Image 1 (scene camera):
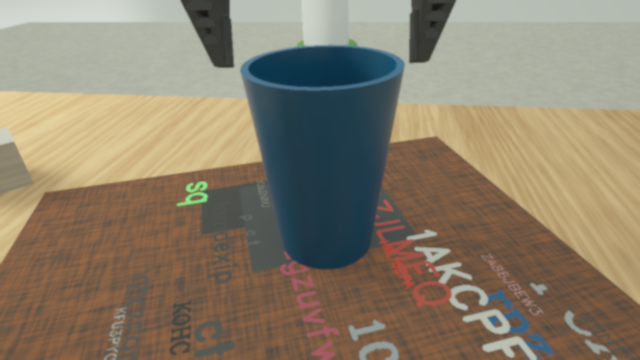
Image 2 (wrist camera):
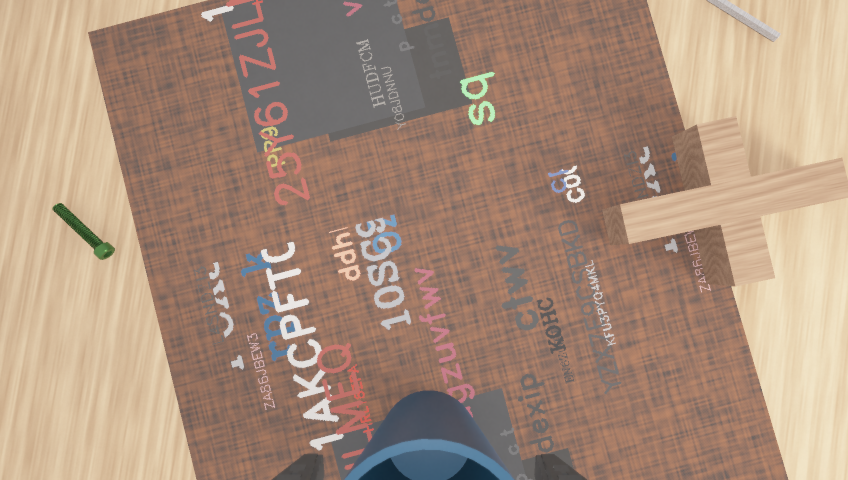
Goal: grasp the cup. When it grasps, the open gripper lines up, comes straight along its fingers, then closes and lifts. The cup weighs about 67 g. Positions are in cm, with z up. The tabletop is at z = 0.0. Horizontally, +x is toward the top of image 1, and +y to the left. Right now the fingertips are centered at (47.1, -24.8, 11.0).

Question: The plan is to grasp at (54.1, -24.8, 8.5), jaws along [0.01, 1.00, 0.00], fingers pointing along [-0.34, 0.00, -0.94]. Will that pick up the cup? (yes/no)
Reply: no
